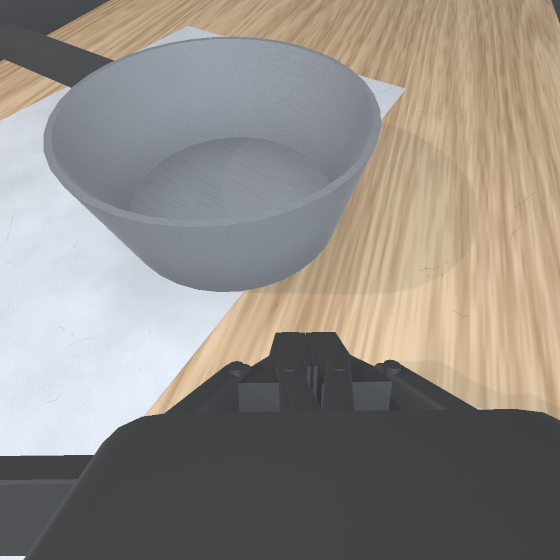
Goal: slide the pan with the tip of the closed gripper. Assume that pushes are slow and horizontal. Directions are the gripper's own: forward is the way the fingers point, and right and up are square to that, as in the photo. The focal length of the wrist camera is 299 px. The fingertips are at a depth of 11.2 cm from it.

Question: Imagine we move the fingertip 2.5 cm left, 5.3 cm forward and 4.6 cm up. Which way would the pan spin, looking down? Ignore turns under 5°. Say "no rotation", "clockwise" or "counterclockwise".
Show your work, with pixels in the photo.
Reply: The push goes from (305, 352) to (247, 214).
In the photo, it goes mostly up.
The center of mass is at (221, 169). Projected to the push's height, it's at (216, 145).
The push's line passes through the center of mass.
Pushing up, through the center of mass, slides it with almost no turn.
Answer: no rotation

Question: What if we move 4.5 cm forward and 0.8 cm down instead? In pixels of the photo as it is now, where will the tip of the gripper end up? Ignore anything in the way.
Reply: (297, 319)

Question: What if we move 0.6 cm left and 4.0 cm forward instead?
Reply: (286, 309)

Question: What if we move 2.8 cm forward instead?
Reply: (299, 319)

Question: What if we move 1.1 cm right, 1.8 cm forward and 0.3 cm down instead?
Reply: (325, 335)

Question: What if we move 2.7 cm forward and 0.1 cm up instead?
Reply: (299, 319)

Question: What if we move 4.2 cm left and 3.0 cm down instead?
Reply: (199, 418)

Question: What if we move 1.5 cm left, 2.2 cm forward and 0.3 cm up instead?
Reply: (267, 319)

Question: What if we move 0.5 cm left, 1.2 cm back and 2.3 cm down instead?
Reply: (294, 425)
